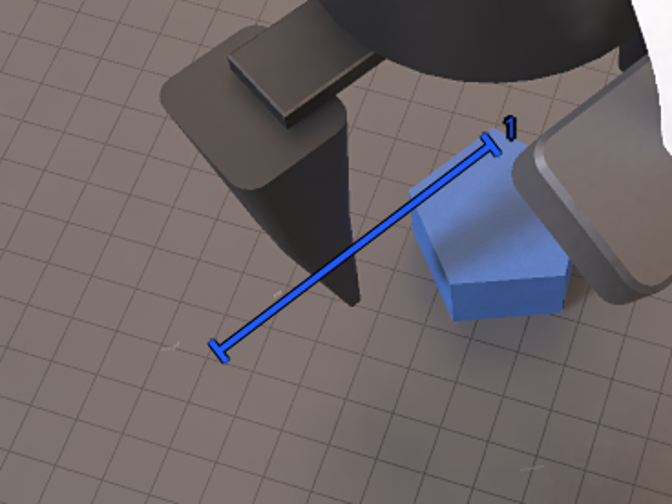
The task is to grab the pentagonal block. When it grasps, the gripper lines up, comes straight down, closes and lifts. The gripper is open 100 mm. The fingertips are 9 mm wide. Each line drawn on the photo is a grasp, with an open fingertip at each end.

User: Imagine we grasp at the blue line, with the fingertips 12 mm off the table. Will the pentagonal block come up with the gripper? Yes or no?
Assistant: No
